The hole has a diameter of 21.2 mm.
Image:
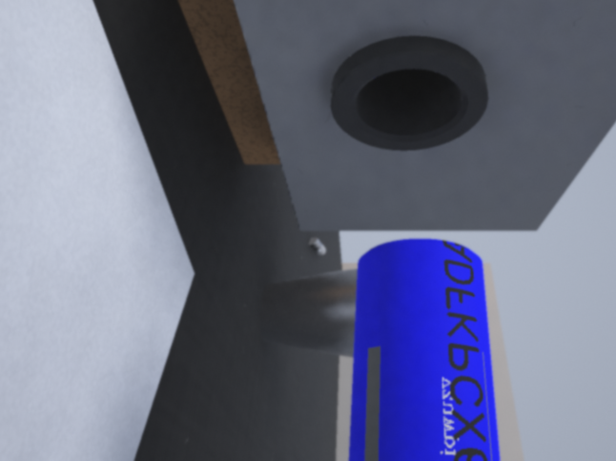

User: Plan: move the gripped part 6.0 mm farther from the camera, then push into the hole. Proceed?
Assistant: Yes. It's already straight, so go ahead.
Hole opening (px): (408, 109)
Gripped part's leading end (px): (419, 260)
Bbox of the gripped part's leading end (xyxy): [364, 238, 475, 278]
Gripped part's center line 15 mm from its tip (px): (421, 362)
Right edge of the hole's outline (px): (462, 105)
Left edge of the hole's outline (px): (356, 112)
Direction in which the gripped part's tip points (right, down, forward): [0.03, -0.86, 0.51]
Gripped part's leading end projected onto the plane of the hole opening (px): (409, 89)
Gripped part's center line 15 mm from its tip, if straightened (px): (425, 362)
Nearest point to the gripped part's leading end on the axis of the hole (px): (417, 273)
